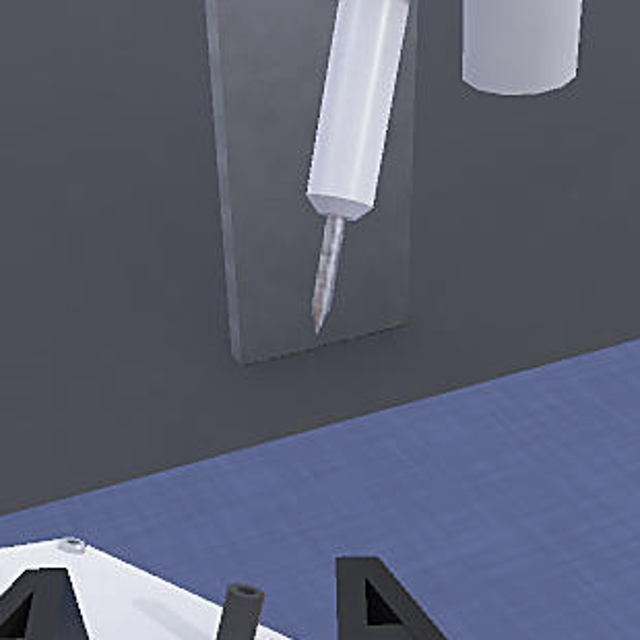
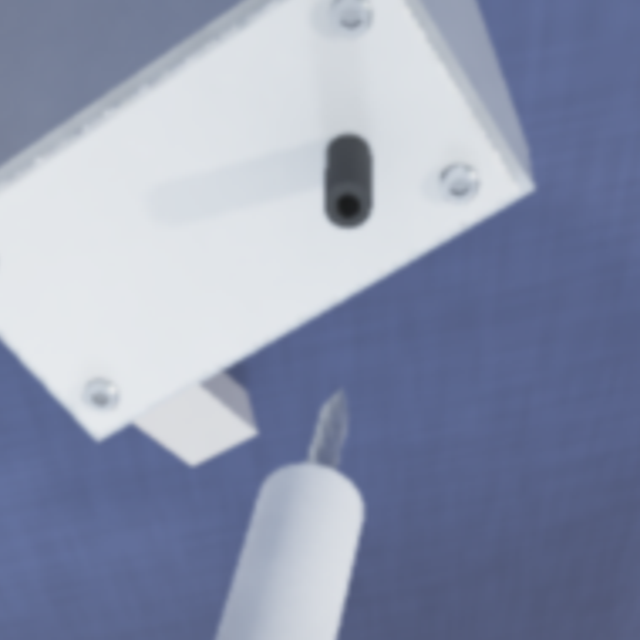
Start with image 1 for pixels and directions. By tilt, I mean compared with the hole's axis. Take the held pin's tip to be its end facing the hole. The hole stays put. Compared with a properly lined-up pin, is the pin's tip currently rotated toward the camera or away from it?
The tip is rotated 7° toward the camera.
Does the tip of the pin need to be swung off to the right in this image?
No.
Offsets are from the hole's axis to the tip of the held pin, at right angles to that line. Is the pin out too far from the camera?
Yes
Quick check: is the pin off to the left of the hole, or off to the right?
It's off to the right.
